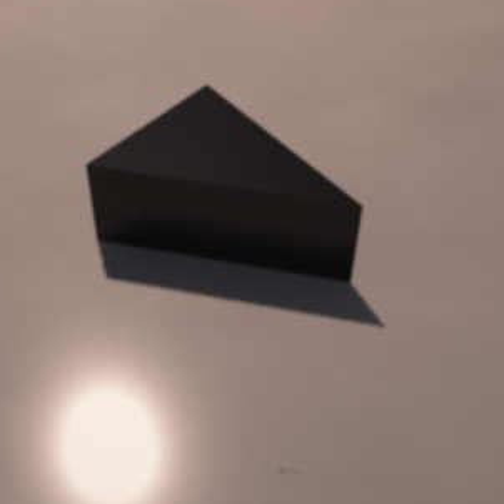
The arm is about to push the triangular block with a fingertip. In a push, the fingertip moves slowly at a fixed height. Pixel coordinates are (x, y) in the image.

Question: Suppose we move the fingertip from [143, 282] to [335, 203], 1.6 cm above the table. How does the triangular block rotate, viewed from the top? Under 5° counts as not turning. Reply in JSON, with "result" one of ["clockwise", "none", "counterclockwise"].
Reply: {"result": "counterclockwise"}
